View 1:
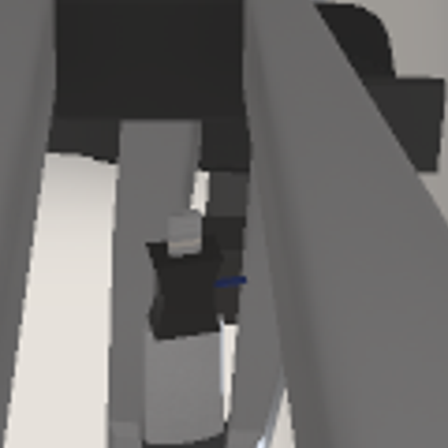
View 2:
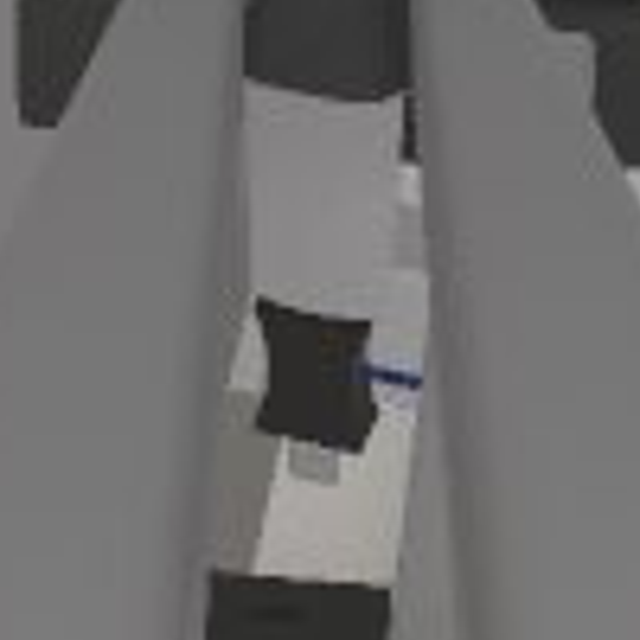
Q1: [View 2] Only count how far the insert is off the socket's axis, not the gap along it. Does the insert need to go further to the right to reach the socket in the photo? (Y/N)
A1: N

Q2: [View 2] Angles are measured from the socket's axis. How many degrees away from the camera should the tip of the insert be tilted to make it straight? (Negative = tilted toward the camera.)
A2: -8°

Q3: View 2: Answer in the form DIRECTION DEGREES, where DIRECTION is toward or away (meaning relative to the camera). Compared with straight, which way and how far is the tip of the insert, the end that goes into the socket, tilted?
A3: away 8

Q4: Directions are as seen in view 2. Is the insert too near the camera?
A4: Yes
